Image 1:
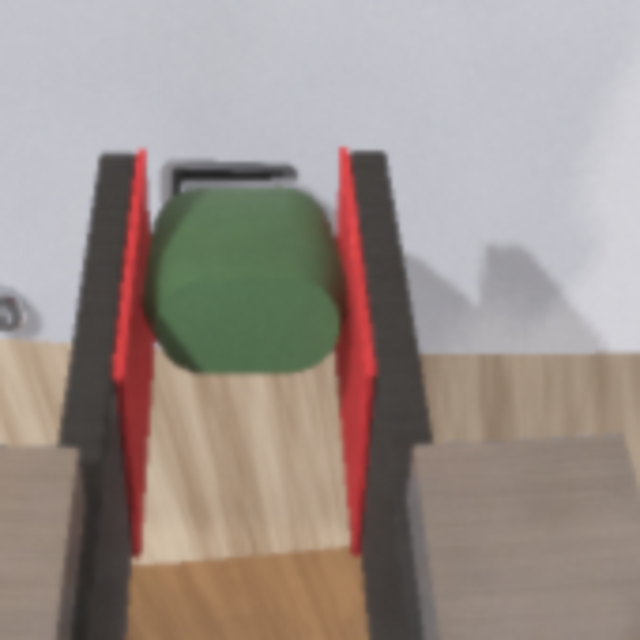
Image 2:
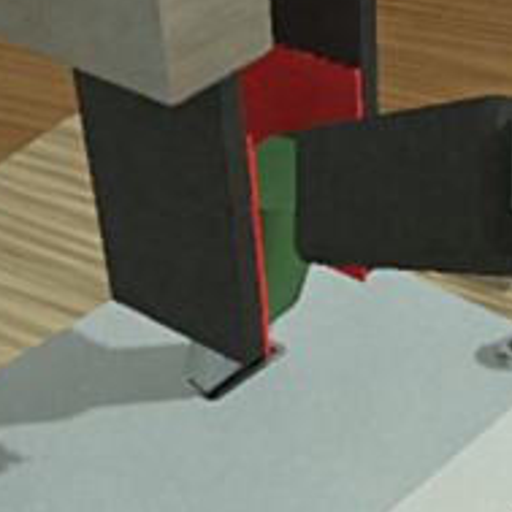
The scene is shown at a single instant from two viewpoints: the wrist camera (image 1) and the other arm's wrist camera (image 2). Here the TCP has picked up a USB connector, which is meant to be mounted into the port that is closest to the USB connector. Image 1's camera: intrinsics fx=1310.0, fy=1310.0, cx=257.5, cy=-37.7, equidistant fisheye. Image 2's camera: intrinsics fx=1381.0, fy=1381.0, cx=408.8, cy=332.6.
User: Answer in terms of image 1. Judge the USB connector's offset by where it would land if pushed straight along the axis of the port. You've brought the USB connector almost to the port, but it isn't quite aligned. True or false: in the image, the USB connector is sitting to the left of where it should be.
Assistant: False
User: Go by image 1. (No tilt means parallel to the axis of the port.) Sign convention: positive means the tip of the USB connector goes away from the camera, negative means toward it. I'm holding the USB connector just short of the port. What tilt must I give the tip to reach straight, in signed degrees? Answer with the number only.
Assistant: -21
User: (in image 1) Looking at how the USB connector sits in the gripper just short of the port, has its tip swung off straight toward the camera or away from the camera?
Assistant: Its tip has swung 21° away from the camera.
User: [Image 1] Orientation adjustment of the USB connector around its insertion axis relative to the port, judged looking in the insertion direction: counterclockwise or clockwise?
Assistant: clockwise
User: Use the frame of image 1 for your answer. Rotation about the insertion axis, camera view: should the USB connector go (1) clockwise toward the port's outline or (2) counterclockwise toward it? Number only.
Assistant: 1
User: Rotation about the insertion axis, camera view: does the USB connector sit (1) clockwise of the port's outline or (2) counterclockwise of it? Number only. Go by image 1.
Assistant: 2
